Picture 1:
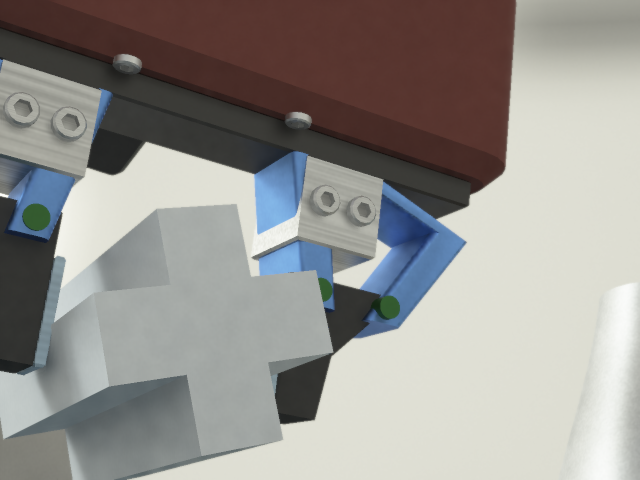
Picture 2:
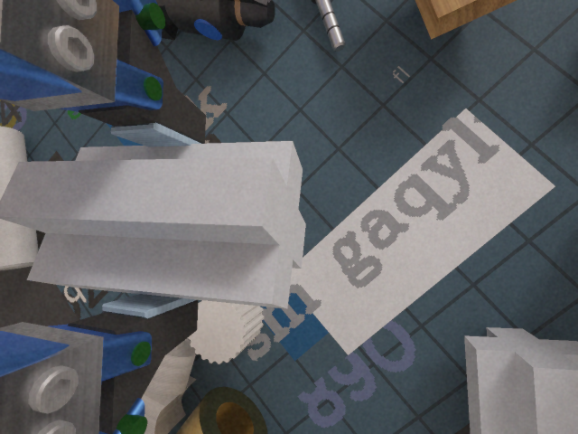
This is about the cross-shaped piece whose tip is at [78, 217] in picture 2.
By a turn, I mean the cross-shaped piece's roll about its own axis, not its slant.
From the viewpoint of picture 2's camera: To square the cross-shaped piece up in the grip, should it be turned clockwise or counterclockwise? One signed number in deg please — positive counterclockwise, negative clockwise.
18.8
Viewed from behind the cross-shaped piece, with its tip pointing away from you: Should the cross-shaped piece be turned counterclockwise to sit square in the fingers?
yes
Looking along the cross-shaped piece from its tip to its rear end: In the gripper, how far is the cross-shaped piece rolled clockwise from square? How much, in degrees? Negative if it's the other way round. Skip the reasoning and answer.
-18.8
